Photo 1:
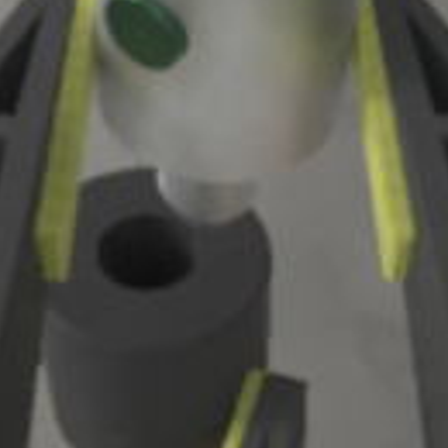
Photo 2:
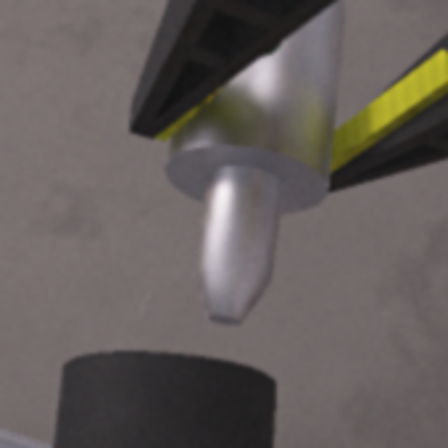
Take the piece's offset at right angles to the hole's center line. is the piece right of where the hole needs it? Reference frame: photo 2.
yes
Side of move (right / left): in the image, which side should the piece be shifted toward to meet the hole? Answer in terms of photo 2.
Left
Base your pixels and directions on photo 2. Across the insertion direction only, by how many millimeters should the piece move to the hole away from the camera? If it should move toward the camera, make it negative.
-1.8 mm
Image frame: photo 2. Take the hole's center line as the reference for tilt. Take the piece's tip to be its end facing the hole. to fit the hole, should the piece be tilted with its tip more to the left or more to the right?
right
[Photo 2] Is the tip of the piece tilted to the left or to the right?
The tip is tilted to the left.
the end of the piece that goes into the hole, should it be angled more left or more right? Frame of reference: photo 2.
right
